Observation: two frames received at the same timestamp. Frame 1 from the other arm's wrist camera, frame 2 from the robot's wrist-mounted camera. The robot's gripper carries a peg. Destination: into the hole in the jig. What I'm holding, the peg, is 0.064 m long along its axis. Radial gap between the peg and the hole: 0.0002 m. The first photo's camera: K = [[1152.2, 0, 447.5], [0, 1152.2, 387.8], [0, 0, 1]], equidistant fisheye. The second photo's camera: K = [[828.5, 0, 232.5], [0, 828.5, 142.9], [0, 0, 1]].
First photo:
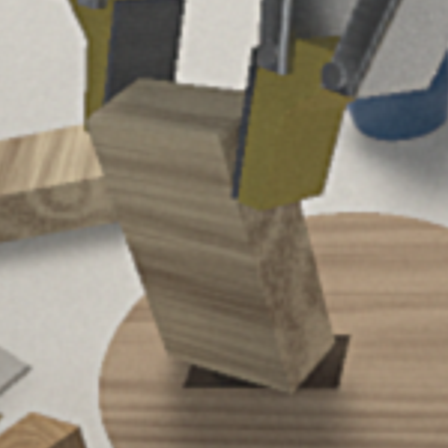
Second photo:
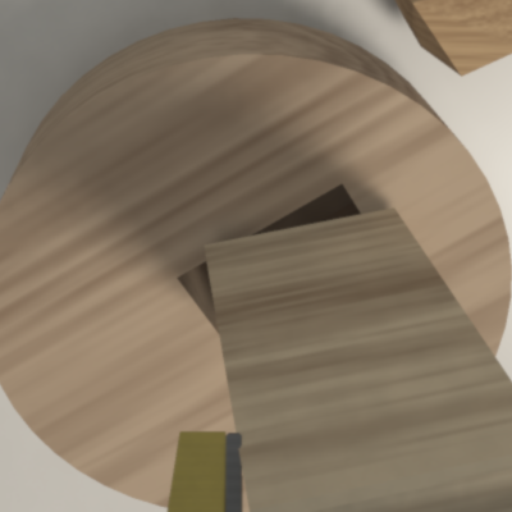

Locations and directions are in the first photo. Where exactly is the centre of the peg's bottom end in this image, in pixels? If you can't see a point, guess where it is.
(250, 352)
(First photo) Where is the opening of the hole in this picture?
(267, 360)
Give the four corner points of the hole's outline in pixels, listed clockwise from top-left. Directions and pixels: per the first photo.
(202, 333), (351, 333), (338, 389), (182, 387)
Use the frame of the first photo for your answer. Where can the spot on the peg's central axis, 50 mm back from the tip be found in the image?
(193, 164)
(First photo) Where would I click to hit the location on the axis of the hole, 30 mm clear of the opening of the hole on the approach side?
(241, 255)
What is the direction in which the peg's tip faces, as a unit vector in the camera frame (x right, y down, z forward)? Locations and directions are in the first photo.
[0.13, 0.73, 0.67]
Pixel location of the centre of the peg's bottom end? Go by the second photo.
(304, 265)
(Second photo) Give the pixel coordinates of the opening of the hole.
(282, 267)
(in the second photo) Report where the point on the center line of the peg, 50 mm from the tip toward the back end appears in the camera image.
(378, 455)
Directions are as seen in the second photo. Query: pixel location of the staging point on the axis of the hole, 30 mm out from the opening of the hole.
(303, 365)
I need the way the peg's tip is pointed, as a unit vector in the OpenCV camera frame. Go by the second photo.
[-0.11, -0.36, 0.92]
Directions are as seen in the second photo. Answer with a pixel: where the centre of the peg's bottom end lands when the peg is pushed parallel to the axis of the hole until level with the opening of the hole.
(303, 261)
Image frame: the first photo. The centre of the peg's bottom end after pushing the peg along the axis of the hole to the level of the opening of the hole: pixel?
(251, 356)
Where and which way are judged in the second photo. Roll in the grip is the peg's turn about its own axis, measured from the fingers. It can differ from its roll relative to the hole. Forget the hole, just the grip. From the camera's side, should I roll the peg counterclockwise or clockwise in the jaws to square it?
clockwise
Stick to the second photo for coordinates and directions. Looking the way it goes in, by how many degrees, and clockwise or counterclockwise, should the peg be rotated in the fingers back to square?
It should be rotated 9° clockwise back to square.
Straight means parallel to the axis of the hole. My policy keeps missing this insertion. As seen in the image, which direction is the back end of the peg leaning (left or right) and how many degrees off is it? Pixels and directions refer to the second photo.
Right, 4 degrees
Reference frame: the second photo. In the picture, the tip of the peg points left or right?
left
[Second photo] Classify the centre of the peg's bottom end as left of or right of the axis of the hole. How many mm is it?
Right, 4.1 mm
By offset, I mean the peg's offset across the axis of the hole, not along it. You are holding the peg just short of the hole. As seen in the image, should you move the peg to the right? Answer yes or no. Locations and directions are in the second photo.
No
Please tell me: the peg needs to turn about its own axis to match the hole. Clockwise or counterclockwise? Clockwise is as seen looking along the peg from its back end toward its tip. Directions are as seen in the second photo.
Counterclockwise
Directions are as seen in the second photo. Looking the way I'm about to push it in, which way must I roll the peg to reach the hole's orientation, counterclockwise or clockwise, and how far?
Counterclockwise, 23°.
